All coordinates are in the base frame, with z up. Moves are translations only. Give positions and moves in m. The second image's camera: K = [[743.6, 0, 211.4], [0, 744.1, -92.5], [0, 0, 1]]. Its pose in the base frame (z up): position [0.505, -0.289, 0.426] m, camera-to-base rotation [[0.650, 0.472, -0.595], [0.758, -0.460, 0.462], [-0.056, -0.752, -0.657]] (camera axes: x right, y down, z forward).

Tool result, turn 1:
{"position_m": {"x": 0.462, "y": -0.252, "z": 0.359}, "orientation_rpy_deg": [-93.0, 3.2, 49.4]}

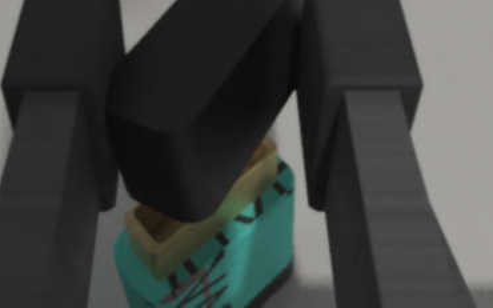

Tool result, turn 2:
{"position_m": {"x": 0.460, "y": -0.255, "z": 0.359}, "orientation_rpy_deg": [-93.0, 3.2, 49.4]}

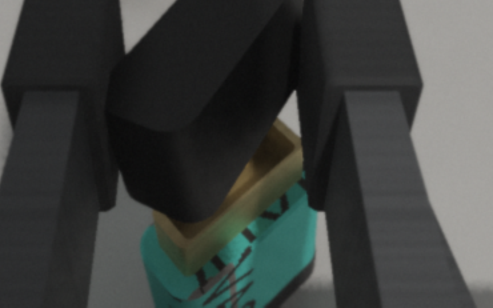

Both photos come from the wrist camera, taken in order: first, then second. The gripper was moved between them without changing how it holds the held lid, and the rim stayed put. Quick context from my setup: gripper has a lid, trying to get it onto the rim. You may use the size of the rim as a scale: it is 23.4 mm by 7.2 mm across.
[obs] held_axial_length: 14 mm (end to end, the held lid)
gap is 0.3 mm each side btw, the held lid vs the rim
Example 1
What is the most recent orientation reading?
[-93.0, 3.2, 49.4]
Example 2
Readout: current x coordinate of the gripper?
0.460 m
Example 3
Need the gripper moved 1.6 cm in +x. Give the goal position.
{"x": 0.476, "y": -0.255, "z": 0.359}
